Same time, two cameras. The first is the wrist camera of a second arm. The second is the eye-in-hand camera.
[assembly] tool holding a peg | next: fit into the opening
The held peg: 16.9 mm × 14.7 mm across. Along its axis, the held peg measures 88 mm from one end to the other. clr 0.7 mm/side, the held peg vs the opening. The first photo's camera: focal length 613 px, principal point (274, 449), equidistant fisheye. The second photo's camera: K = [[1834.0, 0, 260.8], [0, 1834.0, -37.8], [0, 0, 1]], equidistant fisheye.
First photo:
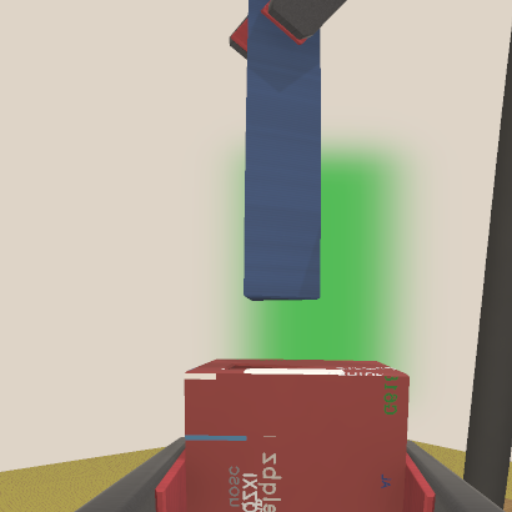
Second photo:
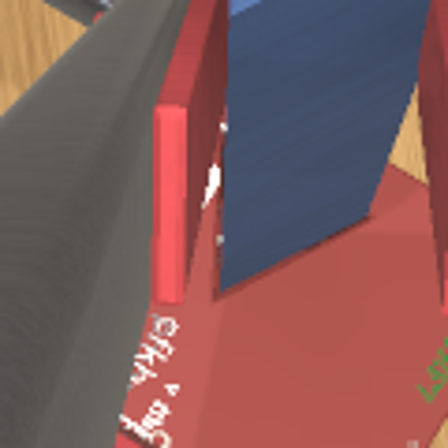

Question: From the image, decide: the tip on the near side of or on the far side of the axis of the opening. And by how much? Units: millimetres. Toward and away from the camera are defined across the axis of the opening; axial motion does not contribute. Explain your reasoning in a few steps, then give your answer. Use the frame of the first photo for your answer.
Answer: The first photo: tip at (271, 299), opening at (257, 366)
The second photo: tip at (271, 213), opening at (269, 213)
Let g be the gap along the axis, d the offset away from the first photo's camera, and s the offset to the right in the first photo
s ≈ 2.7 mm
In the first photo it looks 13.6 mm out along the axis: 1.0 g + 0.06 d = 13.6
In the second photo it looks 0.2 mm across the axis (right is positive): 0.94 d - 0.35 s = 0.2
Solving: g = 13.5 mm, d = 1.2 mm
Answer: 1.2 mm to the far side
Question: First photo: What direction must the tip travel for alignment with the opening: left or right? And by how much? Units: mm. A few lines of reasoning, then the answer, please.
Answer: Tip at (271, 299), opening at (257, 366)
Gap along the axis ≈ 13.5 mm
Pushed straight in, it lands at (270, 365)
Its miss has a component of 13.4 px right
Scale that way ≈ 4.95 px/mm
Offset = 13.4 / 4.95 = 2.7 mm
Answer: 2.7 mm left
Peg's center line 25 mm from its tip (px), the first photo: (272, 179)
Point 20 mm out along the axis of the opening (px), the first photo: (258, 267)
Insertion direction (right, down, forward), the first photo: [-0.01, 0.98, 0.20]
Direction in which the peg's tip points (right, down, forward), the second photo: [-0.03, 0.35, 0.94]
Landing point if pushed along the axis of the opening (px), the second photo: (267, 240)
